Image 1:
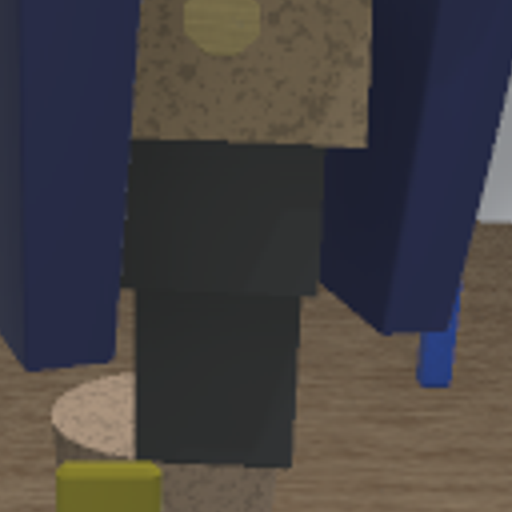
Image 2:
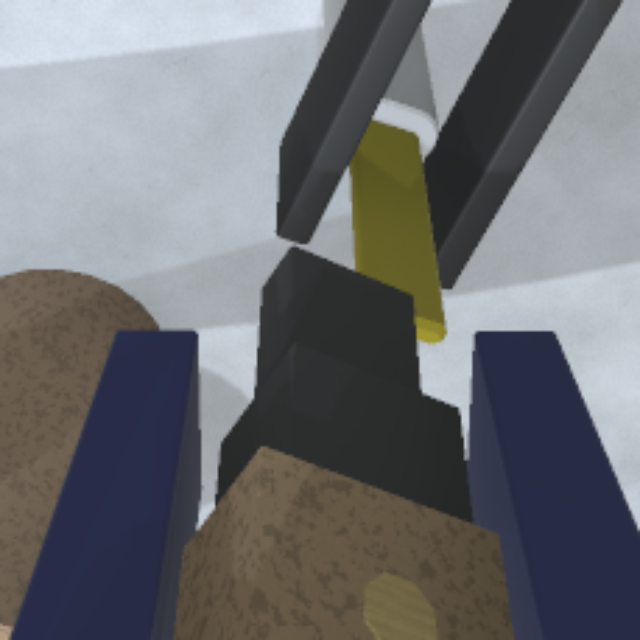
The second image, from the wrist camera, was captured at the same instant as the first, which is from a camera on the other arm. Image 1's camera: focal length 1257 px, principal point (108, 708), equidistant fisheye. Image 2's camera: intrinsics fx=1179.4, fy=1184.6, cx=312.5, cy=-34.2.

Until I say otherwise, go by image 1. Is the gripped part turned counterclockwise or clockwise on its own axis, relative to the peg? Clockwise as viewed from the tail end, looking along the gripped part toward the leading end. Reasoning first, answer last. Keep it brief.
Across its leading end, its midline runs from (136, 449) to (291, 457)
Matched to the peg, that would run from (136, 453) to (290, 454)
So it's rolled about 7° clockwise
Final answer: clockwise
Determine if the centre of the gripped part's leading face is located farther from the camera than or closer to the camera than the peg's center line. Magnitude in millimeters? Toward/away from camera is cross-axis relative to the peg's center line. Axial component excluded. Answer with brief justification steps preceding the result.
Image 1: leading end at (213, 453), peg at (108, 464)
Image 2: leading end at (337, 291), peg at (402, 329)
Let g be the gap along the axis, d the offset away from image 1's camera, and s the offset to the right in image 1
s ≈ 11.2 mm
In image 1 it looks 1.2 mm out along the axis: 0.92 g + 0.38 d - 0.02 s = 1.2
In image 2 it looks -7.1 mm across the axis (right is positive): -0.51 d - 0.86 s = -7.1
Solving: g = 3.6 mm, d = -5.0 mm
Final answer: 5.0 mm closer
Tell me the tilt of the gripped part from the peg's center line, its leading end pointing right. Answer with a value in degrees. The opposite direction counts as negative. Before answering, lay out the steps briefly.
Leading end at (213, 453)
30 mm back along its center line: (221, 166)
If it were straight, that would be at (223, 168)
The difference has a component of 1.0 px left
At about 10.41 px/mm, that's 1.0 / 10.41 = 0.1 mm
Its tail end leans asin(0.1 / 30) = 0° that way
Final answer: 0
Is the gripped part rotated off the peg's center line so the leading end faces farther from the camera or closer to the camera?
closer
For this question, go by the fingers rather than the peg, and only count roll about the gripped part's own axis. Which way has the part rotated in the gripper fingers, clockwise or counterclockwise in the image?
Clockwise
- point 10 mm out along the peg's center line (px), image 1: (108, 378)
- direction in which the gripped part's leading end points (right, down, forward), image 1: [0.00, 0.85, 0.52]
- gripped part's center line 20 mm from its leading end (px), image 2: (338, 434)
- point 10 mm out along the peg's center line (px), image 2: (408, 391)
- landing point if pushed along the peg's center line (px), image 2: (337, 270)
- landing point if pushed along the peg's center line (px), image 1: (212, 485)
